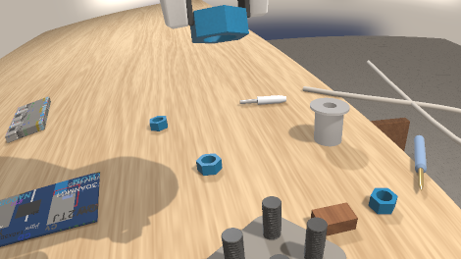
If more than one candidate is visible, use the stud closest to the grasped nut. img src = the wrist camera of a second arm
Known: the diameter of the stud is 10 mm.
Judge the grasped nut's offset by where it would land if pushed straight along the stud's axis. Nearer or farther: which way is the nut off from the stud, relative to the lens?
Nearer

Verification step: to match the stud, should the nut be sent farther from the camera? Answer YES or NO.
YES

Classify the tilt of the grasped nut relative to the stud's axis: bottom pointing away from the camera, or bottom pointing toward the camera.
Toward

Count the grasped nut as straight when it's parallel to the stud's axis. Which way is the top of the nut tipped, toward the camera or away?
away
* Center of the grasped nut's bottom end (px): [219, 38]
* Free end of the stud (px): [232, 234]
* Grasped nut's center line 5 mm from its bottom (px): [218, 23]
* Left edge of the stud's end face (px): [221, 235]
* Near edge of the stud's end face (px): [232, 242]
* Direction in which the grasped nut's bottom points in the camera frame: [0.11, 0.94, 0.31]
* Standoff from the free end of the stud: 0.0845 m
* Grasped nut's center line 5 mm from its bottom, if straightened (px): [218, 23]
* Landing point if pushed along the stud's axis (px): [239, 236]
